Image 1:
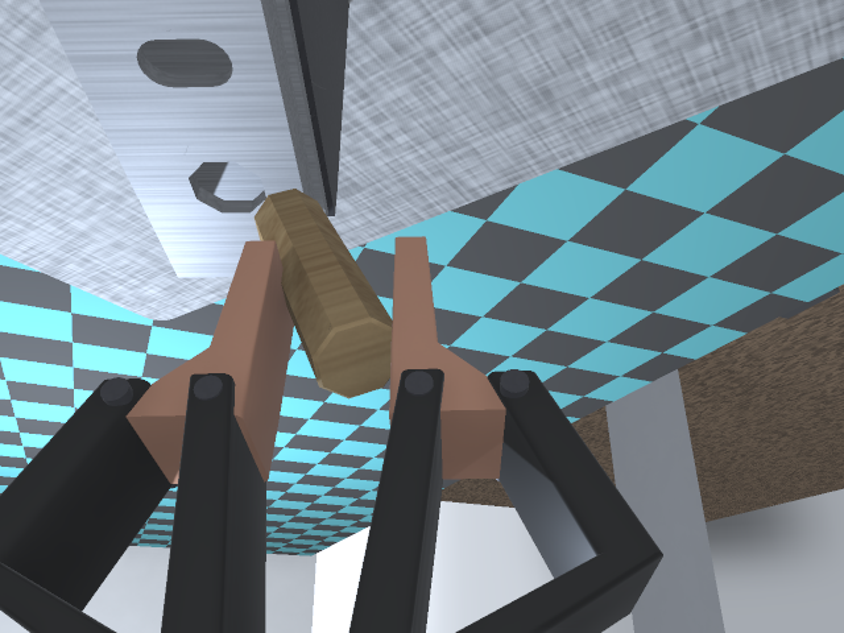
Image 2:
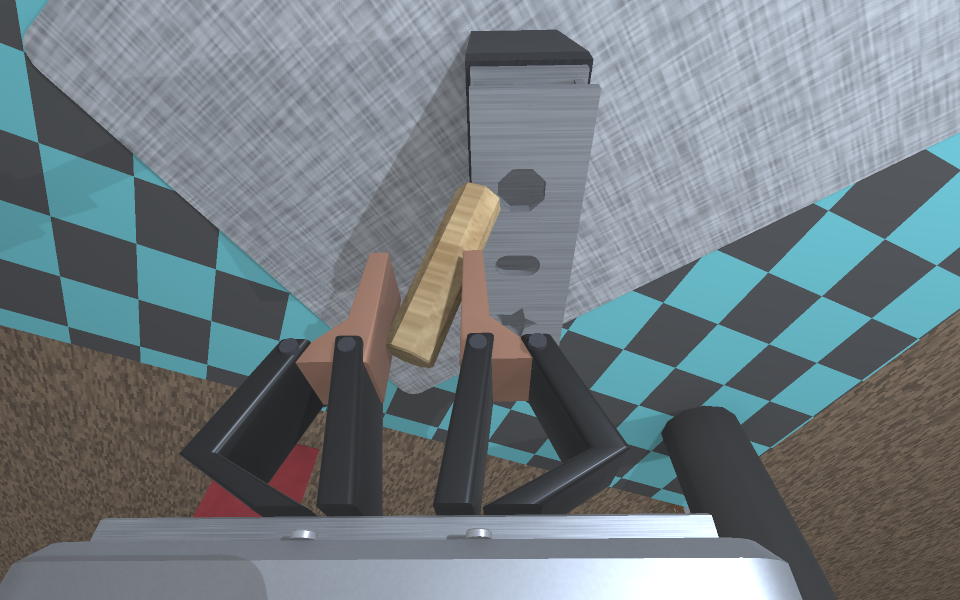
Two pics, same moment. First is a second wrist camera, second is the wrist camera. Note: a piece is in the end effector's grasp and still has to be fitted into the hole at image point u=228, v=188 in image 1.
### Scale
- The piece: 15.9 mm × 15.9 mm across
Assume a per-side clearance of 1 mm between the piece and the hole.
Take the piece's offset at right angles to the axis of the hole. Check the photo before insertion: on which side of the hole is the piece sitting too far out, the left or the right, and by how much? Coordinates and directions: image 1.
The right, 15.7 mm
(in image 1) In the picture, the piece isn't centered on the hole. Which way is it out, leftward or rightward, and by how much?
Rightward, 15.7 mm
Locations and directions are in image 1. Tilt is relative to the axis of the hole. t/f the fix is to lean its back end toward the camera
false
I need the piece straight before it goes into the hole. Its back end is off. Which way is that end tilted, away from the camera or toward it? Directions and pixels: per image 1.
Toward the camera.
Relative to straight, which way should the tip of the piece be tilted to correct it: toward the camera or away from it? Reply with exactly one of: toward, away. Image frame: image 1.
toward
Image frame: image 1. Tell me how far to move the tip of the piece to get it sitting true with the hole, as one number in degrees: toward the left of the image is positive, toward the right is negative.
-13°
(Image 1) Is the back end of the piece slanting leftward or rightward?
It slants rightward.
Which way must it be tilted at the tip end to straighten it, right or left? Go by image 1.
right
